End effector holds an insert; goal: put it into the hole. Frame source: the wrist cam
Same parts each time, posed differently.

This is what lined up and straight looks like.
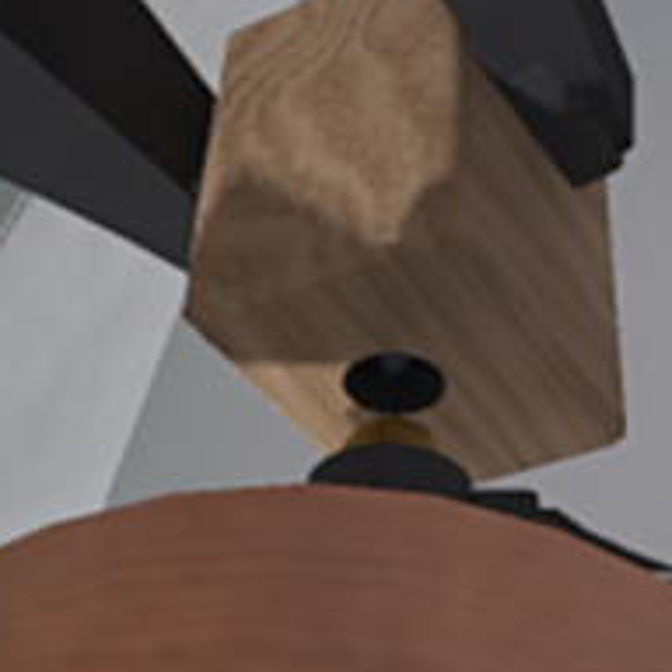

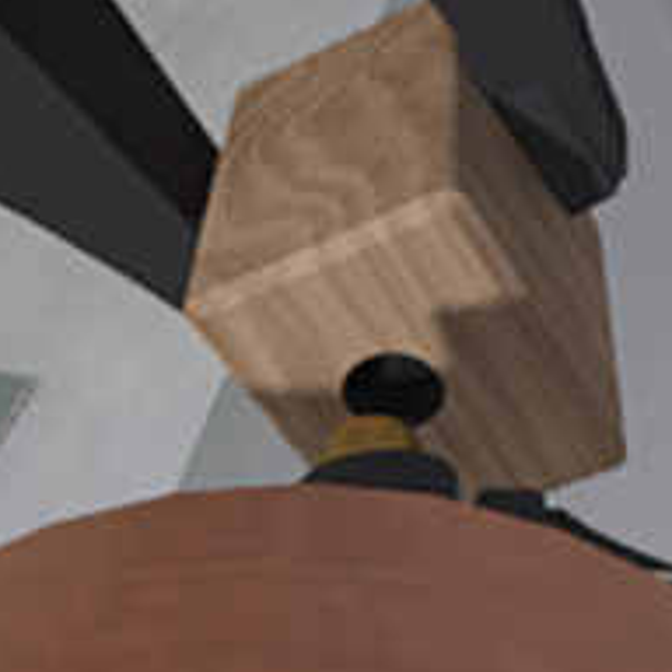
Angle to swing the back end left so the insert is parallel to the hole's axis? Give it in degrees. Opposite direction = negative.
9
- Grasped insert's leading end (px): (369, 437)
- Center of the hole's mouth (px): (393, 392)
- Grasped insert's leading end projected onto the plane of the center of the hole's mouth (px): (373, 390)
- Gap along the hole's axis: 6.5 mm

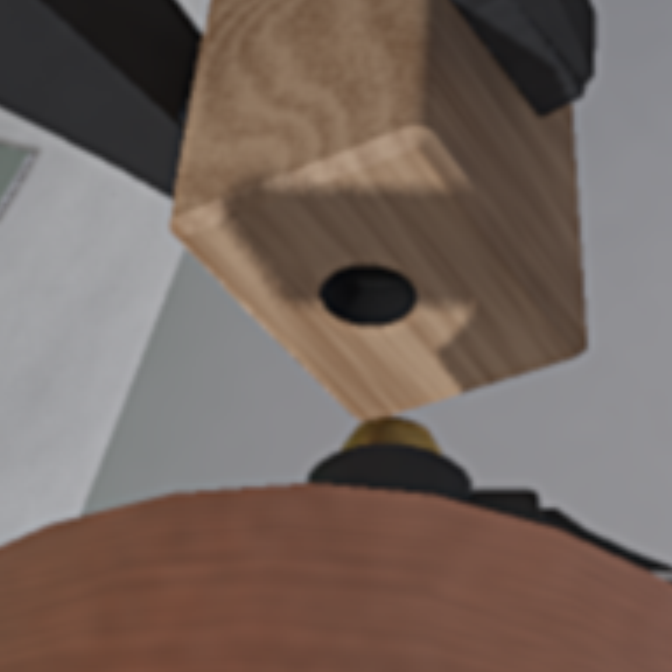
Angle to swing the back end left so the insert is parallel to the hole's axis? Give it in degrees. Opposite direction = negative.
0
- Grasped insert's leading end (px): (391, 440)
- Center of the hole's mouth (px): (368, 296)
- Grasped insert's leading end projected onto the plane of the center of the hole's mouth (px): (398, 284)
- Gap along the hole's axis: 19.2 mm

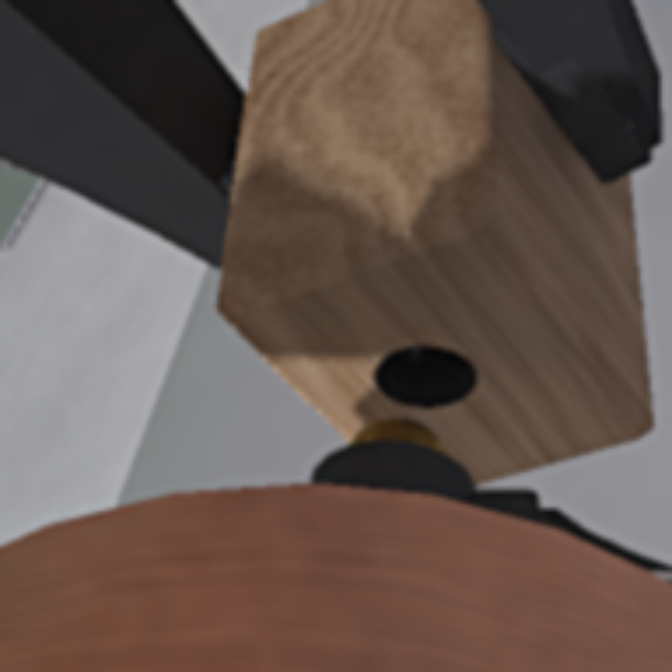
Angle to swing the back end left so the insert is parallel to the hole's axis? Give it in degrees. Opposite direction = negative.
-3
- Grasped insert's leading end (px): (397, 443)
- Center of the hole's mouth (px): (425, 377)
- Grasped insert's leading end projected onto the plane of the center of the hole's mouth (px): (400, 378)
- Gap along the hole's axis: 7.6 mm

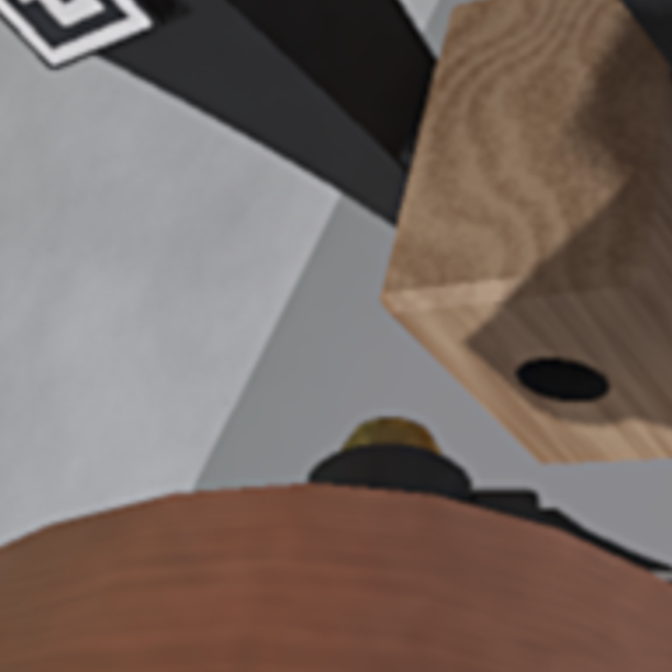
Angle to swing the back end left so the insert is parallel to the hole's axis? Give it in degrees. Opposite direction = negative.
9
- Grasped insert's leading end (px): (391, 440)
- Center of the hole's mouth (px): (562, 380)
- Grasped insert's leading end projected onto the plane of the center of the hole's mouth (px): (424, 297)
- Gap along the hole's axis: 15.6 mm

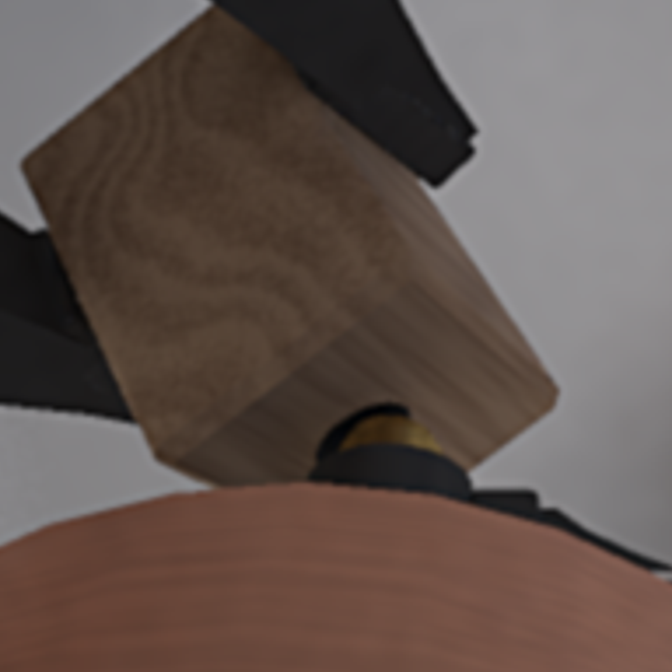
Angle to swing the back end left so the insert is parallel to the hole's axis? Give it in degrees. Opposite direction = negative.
-26
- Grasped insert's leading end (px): (391, 440)
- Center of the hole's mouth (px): (363, 437)
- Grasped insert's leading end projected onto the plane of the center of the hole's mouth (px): (376, 413)
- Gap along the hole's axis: 3.3 mm

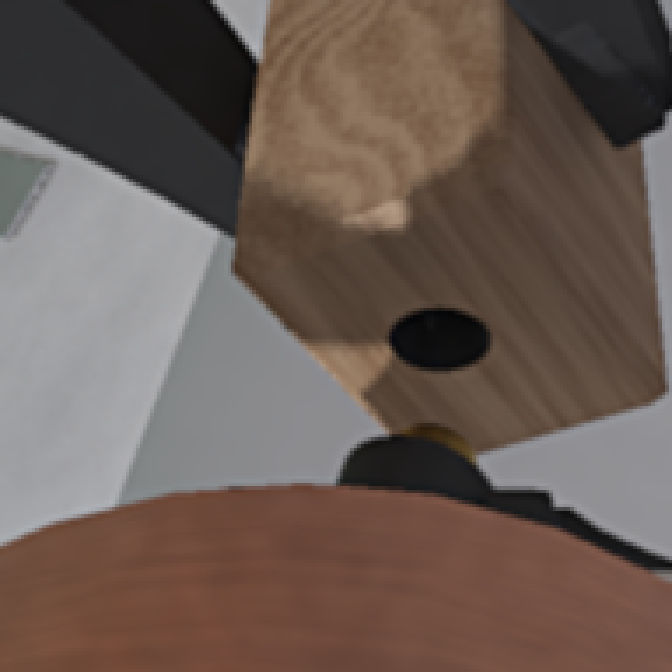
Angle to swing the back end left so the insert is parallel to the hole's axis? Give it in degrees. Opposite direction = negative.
-15
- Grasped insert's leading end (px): (436, 453)
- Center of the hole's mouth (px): (439, 340)
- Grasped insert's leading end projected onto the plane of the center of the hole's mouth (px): (438, 364)
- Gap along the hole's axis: 10.6 mm

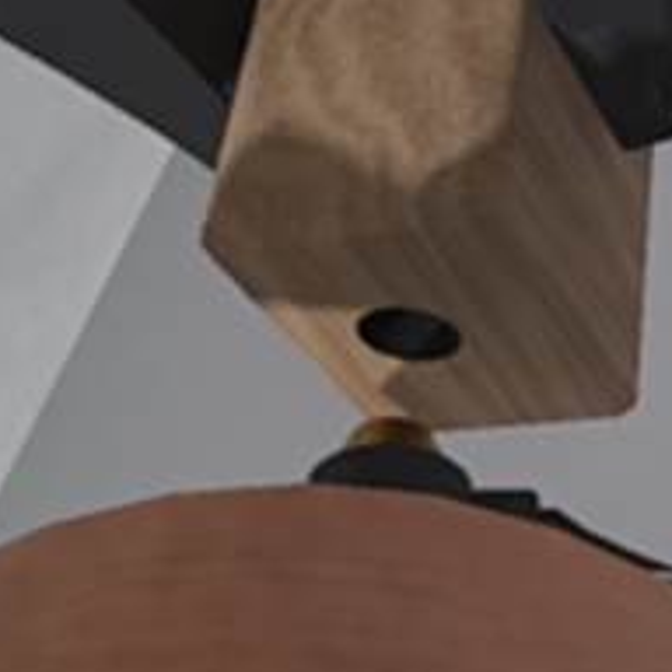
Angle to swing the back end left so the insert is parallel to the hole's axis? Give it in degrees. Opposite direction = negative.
5
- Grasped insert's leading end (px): (391, 440)
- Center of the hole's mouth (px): (408, 335)
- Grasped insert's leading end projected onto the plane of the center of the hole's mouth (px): (404, 362)
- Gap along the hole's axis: 8.4 mm
